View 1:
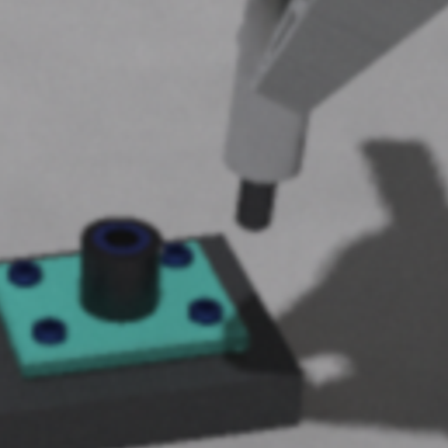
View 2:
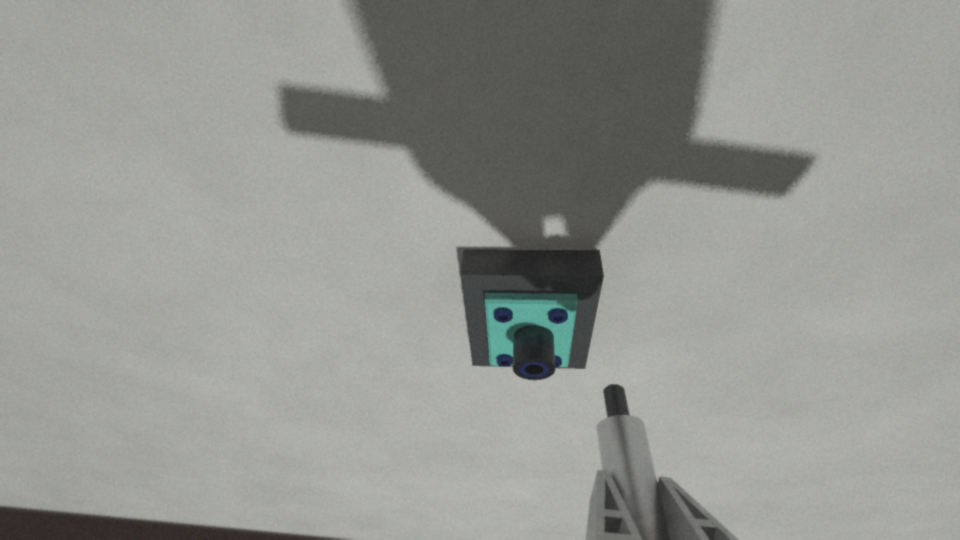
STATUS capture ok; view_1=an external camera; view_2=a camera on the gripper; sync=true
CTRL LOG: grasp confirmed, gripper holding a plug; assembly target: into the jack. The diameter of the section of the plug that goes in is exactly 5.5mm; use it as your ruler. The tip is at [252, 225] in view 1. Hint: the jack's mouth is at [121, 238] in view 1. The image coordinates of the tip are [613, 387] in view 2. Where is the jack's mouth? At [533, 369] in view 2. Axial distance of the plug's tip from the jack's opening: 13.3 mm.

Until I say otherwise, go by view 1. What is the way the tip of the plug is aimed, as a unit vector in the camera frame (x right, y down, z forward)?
[-0.06, 0.84, 0.54]

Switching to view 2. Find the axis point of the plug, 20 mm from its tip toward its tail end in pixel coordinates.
[626, 463]

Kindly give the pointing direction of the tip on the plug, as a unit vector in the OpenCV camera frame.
[0.05, -0.69, 0.72]

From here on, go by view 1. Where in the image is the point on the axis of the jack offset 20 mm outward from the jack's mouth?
[126, 129]

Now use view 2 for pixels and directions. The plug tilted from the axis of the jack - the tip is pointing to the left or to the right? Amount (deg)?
1.5° left

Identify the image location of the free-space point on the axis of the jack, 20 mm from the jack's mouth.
[534, 432]

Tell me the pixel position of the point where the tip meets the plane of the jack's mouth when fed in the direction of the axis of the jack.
[607, 345]

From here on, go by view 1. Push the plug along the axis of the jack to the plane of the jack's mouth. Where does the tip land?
[246, 298]

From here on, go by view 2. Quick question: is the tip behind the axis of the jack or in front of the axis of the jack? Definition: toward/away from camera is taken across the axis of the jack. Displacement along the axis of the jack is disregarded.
In front

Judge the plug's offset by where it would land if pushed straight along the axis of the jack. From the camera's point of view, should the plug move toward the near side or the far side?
Toward the far side.

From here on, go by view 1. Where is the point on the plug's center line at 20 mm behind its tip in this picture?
[270, 109]
